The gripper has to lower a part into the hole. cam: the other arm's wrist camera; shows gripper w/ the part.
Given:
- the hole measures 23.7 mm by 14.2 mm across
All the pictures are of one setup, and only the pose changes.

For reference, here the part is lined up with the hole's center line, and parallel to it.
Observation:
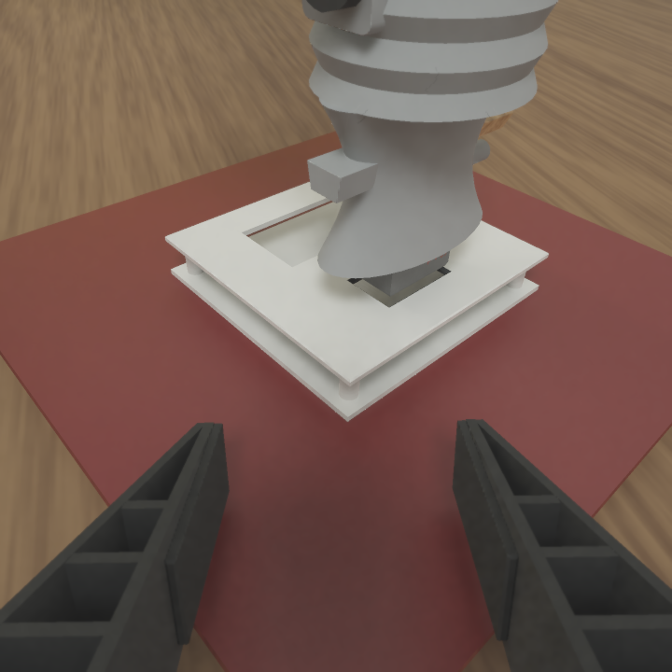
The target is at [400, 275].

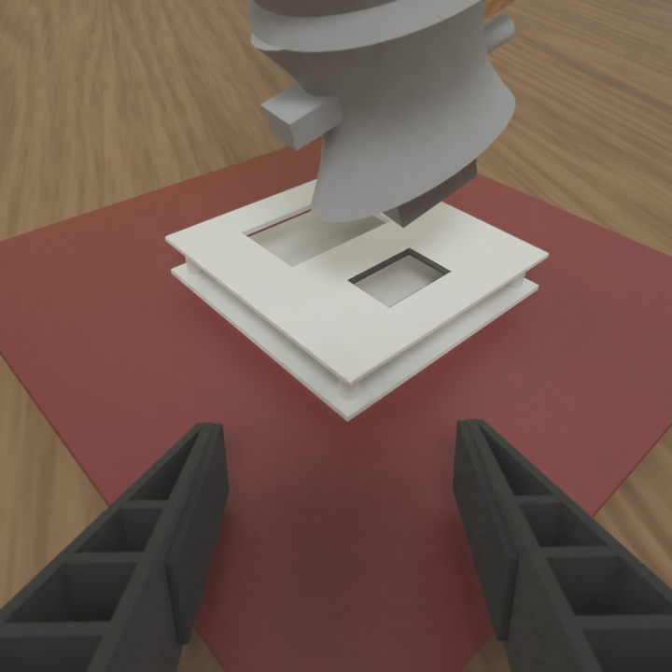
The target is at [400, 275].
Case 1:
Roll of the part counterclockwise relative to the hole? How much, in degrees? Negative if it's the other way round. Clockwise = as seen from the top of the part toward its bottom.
-8

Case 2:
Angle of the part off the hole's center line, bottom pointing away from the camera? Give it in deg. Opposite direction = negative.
+15
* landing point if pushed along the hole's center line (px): [409, 282]
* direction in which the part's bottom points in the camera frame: [0.23, 0.59, 0.77]

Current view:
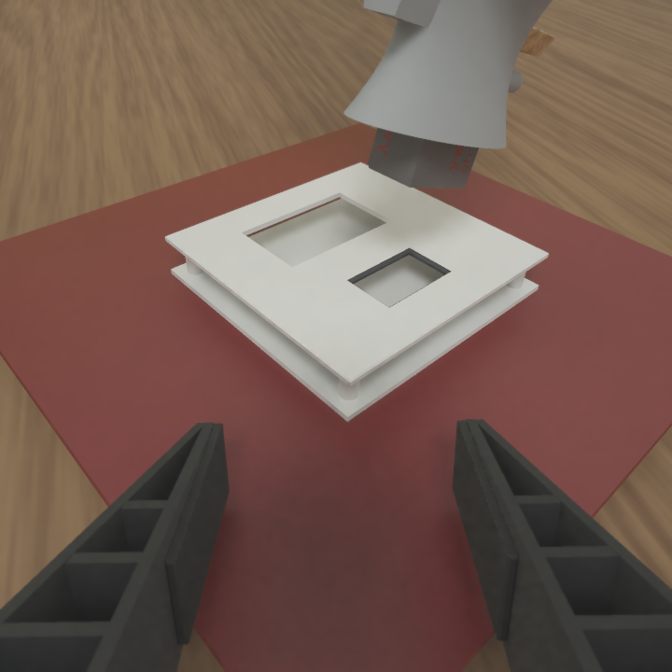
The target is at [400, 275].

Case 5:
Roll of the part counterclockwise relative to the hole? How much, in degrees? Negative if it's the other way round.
0

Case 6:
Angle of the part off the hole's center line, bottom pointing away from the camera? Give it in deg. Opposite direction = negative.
-15
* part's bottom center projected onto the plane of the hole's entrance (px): [405, 271]
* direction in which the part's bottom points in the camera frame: [-0.25, 0.86, 0.45]

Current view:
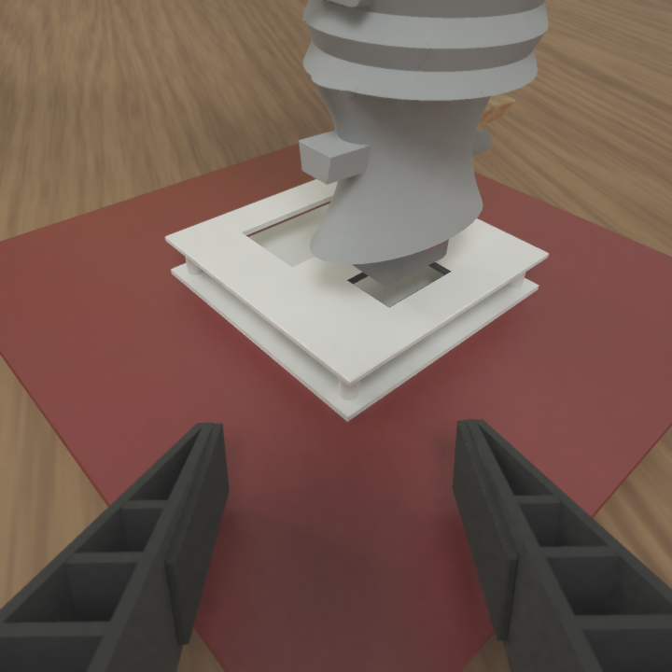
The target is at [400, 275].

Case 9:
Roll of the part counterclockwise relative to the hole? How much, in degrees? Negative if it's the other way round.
-2

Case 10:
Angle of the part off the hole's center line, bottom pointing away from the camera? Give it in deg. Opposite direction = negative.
-1
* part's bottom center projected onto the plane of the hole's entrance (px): [395, 278]
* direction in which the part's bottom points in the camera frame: [-0.04, 0.77, 0.64]

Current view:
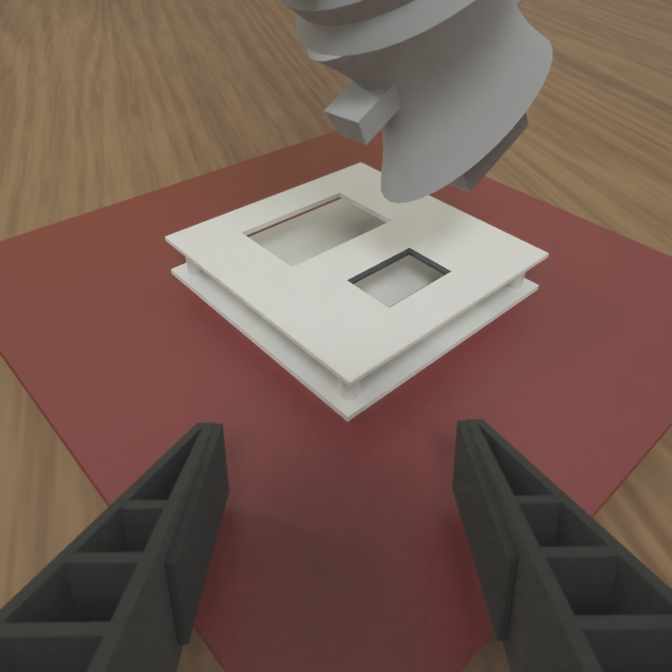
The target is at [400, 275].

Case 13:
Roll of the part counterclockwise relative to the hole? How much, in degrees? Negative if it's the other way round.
-2

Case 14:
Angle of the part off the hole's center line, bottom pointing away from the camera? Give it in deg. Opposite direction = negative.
+22
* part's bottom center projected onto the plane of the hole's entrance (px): [457, 260]
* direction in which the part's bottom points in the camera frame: [0.42, 0.50, 0.76]

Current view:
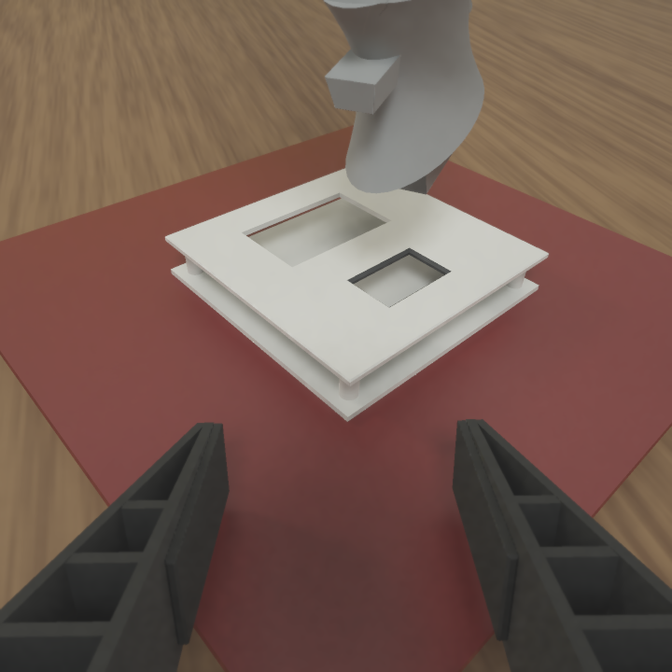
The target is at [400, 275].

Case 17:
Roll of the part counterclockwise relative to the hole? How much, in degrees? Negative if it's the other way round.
+19

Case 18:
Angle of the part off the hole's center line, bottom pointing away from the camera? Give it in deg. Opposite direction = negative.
+12
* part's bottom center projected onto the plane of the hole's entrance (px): [407, 257]
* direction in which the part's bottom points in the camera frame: [0.14, 0.62, 0.77]
